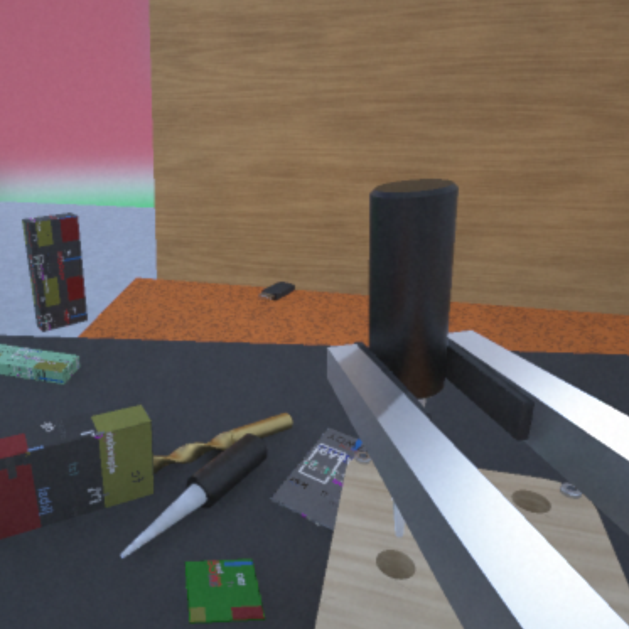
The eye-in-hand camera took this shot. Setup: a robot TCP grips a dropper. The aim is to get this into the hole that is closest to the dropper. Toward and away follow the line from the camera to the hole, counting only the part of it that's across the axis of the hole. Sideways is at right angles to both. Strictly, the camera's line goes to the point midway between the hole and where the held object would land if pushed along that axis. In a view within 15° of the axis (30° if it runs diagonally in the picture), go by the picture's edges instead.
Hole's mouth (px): [395, 564]
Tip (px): [399, 534]
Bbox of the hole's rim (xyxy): [375, 549, 415, 579]
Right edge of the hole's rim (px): [415, 569]
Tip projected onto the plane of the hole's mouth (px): [396, 566]
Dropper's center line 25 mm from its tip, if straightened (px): [404, 464]
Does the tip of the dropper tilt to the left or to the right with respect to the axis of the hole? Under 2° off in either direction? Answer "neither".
neither
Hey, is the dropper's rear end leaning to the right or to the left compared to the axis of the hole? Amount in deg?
1° left
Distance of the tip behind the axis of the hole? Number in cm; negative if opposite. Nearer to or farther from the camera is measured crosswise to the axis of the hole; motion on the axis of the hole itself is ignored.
-0.09
